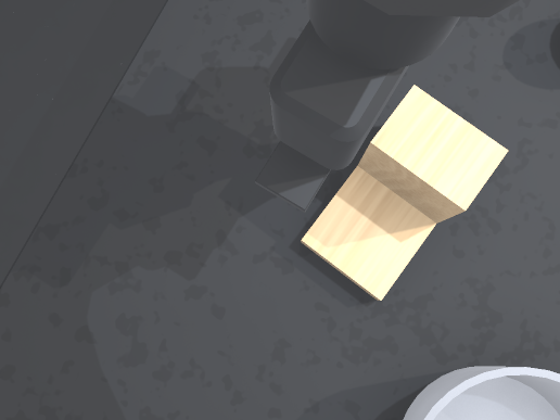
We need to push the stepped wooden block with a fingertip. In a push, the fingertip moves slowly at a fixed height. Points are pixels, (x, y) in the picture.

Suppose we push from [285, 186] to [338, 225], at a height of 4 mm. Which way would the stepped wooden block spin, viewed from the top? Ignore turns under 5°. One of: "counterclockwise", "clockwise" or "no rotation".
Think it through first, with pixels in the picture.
In the picture, it goes mostly right.
The center of mass is at [408, 180]. Projected to the push's height, it's at [400, 187].
The push's line passes below the center of mass.
Pushing right, below the center of mass, turns it counterclockwise.
Answer: counterclockwise
